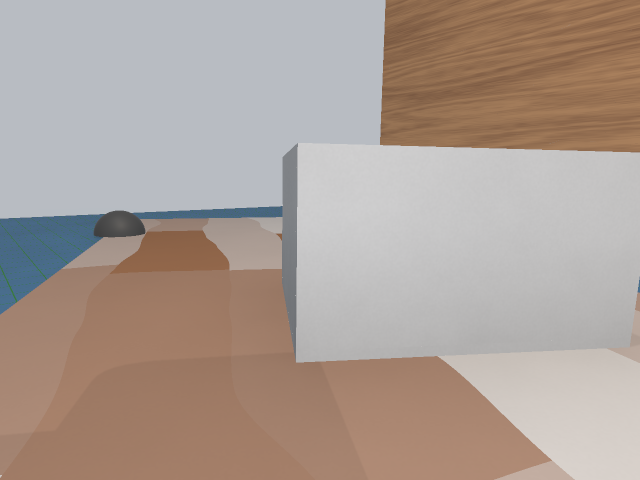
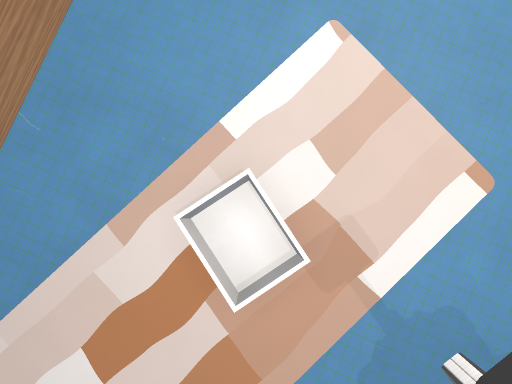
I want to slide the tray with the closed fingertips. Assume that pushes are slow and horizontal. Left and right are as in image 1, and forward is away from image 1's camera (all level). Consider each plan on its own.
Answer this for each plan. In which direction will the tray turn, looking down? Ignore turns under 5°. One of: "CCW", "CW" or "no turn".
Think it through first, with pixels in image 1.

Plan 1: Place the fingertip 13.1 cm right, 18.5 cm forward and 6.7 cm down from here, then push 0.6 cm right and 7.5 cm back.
Center of mass: (422, 248)
Path: (358, 206) to (393, 221)
Looking along the push, its line passes 0.9 cm right of the center of mass.
Pushing on the right turns it counterclockwise.
Answer: CCW

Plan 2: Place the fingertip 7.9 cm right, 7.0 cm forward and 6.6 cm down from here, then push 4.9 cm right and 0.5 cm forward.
Center of mass: (422, 248)
Path: (207, 230) to (382, 230)
Looking along the push, its line passes 2.6 cm right of the center of mass.
Pushing on the right turns it counterclockwise.
Answer: CCW
